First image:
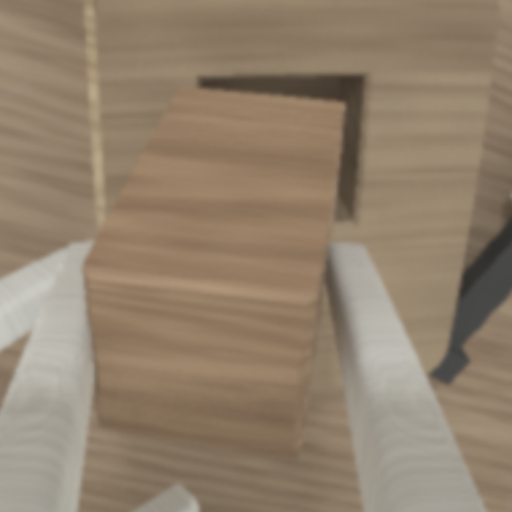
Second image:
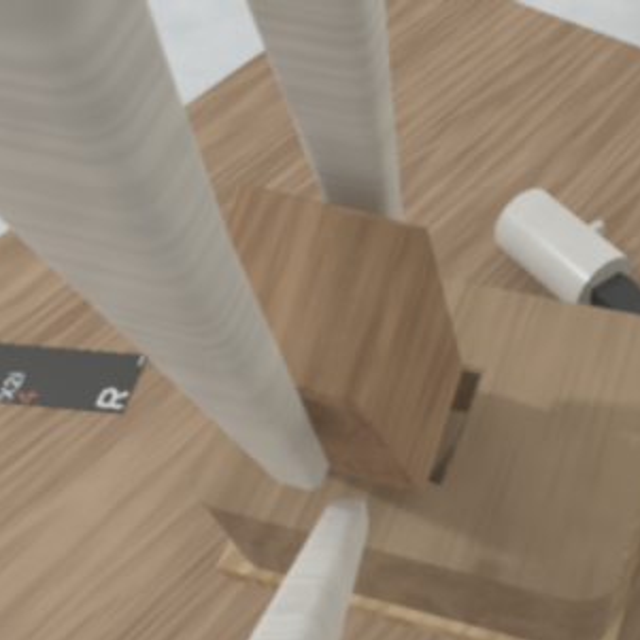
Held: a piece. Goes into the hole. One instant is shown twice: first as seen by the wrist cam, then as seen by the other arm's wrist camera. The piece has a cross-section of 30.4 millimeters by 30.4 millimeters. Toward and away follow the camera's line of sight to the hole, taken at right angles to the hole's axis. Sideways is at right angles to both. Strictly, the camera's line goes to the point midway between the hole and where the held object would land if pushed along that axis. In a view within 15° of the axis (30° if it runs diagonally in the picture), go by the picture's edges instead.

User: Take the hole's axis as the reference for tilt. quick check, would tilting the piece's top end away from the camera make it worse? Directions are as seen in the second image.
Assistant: no

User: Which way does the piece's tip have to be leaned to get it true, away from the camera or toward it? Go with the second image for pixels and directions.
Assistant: Toward

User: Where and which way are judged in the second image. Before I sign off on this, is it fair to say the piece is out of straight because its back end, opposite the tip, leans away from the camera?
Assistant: No

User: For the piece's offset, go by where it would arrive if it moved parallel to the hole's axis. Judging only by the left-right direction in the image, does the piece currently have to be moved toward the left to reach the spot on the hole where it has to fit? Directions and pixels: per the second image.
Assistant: No

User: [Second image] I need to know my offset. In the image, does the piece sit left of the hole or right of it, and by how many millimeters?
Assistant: Left of it, 3.8 mm

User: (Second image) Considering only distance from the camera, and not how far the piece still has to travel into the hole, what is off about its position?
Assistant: It is too close to the camera

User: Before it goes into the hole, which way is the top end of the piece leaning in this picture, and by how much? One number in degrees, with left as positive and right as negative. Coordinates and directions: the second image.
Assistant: 6°

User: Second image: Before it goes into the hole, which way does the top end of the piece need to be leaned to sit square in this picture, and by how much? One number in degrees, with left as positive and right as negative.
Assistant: -6°
